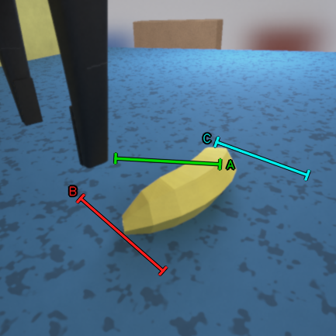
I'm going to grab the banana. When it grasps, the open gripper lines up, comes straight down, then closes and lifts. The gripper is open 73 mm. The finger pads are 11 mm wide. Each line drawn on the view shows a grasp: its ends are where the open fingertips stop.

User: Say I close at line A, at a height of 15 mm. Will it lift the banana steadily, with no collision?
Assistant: No.
